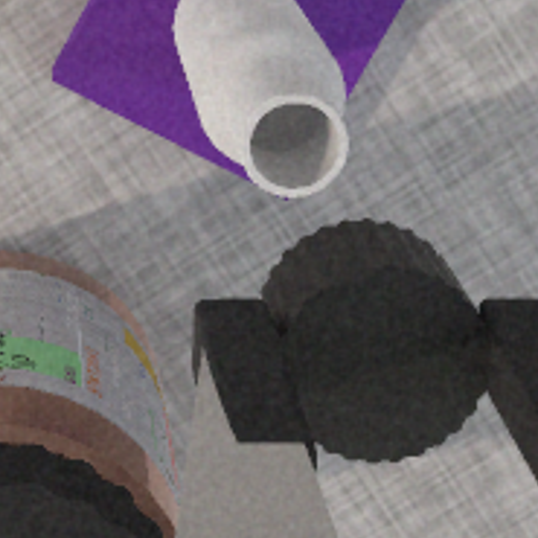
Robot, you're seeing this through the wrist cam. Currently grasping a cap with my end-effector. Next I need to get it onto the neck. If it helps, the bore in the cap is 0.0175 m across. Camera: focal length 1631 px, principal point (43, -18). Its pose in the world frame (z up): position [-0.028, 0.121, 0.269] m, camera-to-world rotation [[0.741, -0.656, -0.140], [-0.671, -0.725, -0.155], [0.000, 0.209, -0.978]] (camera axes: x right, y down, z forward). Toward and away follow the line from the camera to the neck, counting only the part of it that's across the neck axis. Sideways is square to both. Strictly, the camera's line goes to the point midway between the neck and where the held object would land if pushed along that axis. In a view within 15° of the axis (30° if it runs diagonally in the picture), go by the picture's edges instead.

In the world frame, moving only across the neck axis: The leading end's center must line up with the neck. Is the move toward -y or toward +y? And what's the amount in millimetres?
3.9 mm +y
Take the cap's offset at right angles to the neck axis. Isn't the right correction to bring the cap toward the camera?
Yes
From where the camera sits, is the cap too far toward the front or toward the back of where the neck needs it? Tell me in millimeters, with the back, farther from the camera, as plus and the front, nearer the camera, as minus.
+4.6 mm
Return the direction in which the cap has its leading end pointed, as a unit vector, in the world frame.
[0.00, 0.04, -1.00]
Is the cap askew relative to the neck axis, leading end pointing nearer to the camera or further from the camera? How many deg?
2° nearer
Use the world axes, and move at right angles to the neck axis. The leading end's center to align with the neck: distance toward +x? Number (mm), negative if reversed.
3.1
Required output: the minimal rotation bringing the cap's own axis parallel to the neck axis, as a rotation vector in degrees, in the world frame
[-2, 0, 0]
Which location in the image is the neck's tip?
(294, 145)
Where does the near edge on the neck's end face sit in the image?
(272, 98)
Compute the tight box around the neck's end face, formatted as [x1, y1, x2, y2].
[240, 93, 349, 197]
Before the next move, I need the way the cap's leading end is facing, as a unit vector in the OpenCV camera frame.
[-0.03, -0.24, 0.97]
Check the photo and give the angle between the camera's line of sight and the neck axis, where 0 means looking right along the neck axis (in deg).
20
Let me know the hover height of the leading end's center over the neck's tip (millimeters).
47.1
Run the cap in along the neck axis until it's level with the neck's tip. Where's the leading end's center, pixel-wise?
(295, 179)
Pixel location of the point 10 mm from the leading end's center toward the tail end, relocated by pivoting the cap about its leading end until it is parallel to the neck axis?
(375, 350)
